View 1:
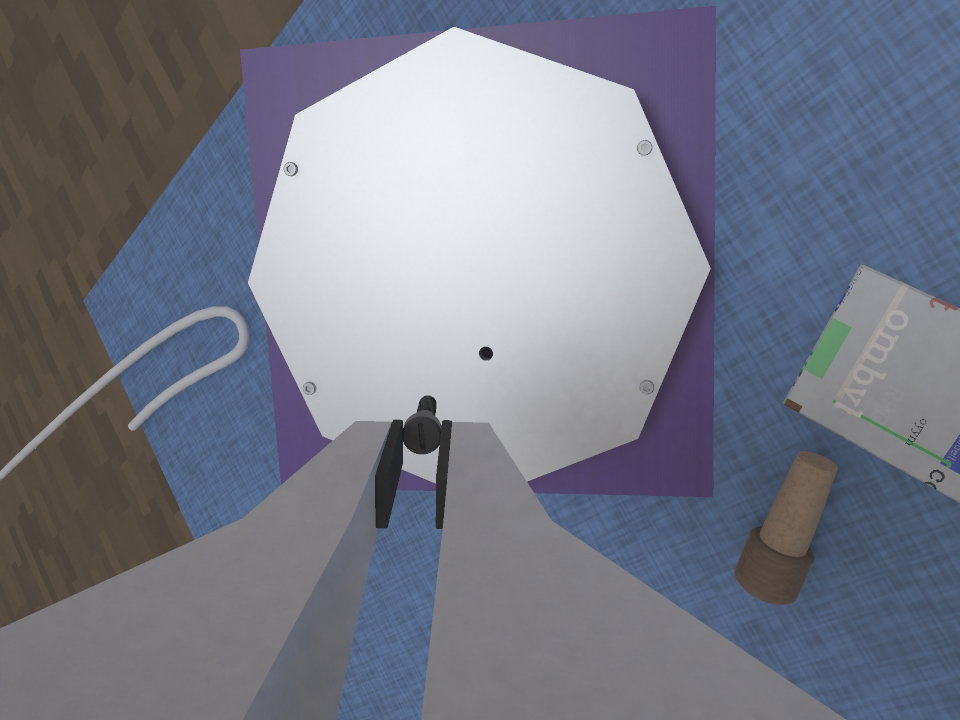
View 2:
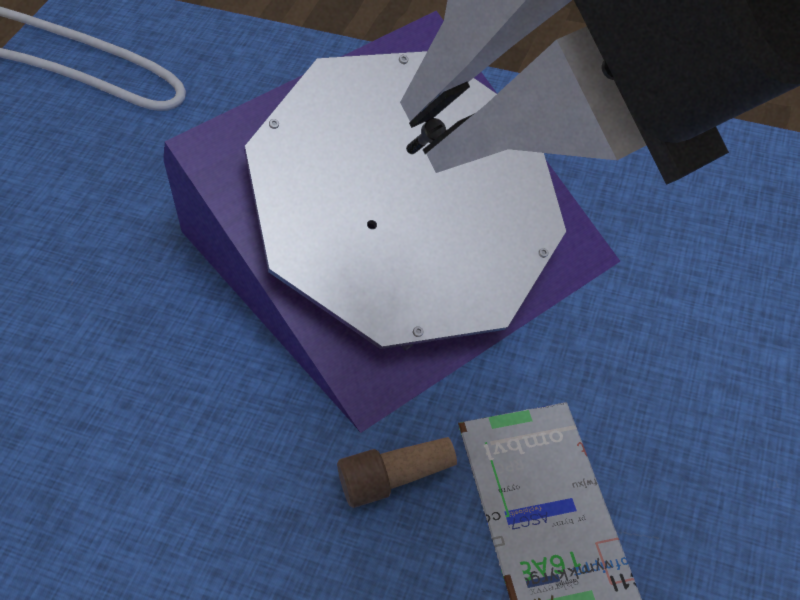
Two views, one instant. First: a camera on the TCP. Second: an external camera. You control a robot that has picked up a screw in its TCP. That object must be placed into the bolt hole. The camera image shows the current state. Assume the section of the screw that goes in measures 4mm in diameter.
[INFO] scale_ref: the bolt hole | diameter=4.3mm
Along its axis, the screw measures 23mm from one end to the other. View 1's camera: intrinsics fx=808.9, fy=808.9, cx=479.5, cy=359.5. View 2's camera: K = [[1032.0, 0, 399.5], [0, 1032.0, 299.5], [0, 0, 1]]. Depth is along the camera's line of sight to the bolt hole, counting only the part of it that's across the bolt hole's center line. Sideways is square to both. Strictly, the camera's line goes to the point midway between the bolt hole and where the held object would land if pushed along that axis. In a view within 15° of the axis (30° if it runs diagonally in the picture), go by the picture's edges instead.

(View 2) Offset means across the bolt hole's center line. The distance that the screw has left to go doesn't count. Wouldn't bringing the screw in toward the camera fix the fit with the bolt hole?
Yes
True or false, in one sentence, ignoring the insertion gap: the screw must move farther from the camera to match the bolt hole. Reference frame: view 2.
False, it must not move farther from the camera.
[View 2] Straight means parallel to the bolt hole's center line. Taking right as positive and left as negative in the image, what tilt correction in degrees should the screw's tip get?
9°
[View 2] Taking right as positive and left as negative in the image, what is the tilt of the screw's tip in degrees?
-9°
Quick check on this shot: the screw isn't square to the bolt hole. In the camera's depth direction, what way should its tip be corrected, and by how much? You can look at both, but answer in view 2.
Toward the camera, 7°
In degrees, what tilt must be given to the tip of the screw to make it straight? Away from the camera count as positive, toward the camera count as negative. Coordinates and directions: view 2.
-7°
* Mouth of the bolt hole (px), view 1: [485, 353]
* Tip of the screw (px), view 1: [427, 403]
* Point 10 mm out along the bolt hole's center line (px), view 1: [479, 359]
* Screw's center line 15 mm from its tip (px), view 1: [424, 423]
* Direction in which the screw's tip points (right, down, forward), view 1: [-0.01, -0.21, 0.98]
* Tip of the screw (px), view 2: [411, 149]
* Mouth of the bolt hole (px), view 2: [371, 224]
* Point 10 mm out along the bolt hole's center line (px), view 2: [377, 214]
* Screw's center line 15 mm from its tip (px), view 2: [426, 136]
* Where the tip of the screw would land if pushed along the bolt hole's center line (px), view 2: [370, 222]
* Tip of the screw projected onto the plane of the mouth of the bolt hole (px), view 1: [482, 352]
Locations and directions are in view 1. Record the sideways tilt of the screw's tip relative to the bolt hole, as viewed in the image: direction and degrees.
Left, 12°
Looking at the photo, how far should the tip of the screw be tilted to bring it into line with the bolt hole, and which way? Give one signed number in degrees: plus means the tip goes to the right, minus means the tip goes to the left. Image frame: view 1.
12°
